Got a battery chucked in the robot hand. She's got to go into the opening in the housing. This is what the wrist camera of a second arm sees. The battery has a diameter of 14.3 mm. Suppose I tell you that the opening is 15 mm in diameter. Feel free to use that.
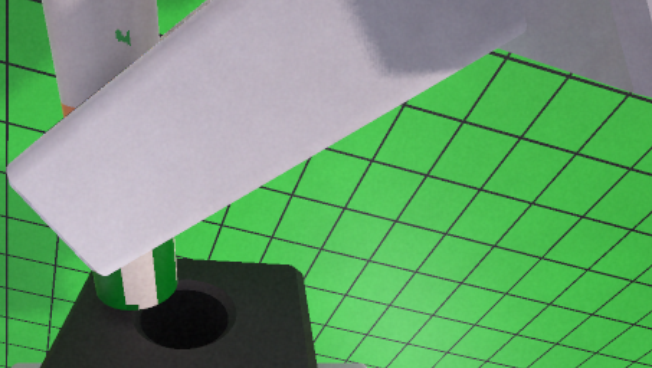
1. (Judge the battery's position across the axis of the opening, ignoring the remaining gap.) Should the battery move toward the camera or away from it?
toward
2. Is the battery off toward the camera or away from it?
away
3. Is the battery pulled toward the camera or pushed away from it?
pushed
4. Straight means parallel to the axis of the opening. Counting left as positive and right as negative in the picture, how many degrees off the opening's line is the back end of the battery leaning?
2°
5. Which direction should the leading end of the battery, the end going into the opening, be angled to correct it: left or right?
left
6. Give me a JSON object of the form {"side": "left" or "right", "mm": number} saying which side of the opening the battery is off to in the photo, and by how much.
{"side": "left", "mm": 8}
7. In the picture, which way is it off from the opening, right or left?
left
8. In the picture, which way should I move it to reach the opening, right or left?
right
